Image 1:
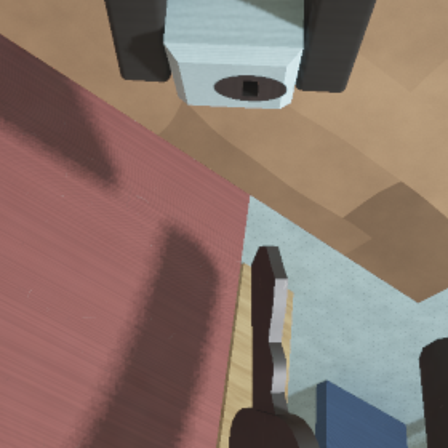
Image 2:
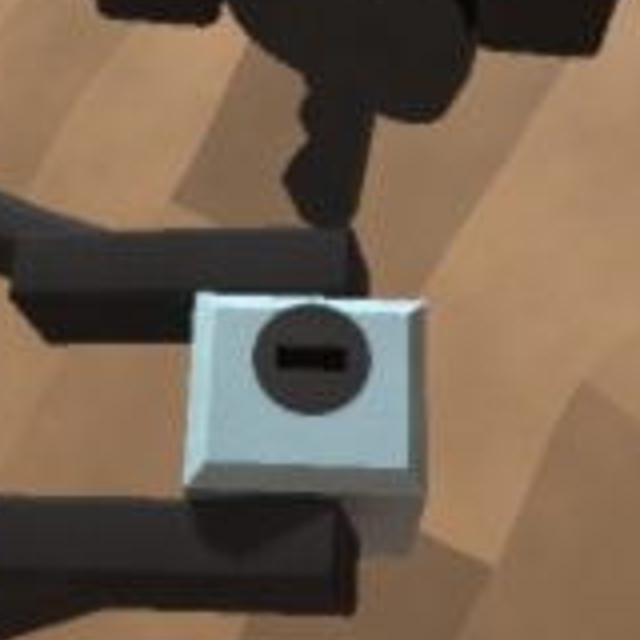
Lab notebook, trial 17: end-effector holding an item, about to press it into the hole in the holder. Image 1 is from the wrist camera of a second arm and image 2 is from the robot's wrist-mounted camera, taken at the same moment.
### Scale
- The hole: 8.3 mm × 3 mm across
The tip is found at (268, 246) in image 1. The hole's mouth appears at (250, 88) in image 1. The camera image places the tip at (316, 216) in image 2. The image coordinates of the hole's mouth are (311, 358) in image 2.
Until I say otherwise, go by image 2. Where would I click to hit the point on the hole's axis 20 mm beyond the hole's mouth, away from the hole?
(316, 290)
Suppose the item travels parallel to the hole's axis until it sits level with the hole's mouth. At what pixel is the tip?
(309, 322)
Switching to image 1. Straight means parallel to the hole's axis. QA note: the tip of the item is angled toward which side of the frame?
Left
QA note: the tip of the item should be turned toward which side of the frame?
Right
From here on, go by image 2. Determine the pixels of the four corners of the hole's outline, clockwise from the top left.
(276, 344), (347, 347), (347, 372), (275, 369)
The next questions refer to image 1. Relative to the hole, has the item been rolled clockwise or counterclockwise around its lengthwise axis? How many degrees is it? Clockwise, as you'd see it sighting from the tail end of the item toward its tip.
Clockwise, 29.8°
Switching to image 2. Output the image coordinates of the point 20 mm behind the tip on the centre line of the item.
(332, 110)
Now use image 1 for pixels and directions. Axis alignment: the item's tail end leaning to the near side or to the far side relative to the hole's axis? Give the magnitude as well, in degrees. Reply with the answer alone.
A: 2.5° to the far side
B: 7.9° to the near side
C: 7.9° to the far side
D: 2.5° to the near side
A
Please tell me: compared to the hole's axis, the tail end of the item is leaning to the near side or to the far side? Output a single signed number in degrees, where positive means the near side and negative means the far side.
-2.5
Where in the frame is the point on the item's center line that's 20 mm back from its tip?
(270, 371)
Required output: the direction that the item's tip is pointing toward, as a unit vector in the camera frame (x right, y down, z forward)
[0.01, -0.96, 0.27]
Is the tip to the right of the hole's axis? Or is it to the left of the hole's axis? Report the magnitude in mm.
Right, 4.4 mm
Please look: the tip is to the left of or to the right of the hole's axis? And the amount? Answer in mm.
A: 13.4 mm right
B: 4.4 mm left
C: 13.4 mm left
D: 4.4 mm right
D
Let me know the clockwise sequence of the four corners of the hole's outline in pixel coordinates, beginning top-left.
(242, 80), (259, 81), (257, 96), (242, 96)
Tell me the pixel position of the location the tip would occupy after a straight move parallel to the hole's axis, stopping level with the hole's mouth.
(274, 89)
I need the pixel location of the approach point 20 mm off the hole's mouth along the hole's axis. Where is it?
(245, 194)
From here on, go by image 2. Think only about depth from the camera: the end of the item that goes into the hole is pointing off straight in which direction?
Toward the camera
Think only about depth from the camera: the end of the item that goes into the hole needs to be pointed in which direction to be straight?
Away from the camera
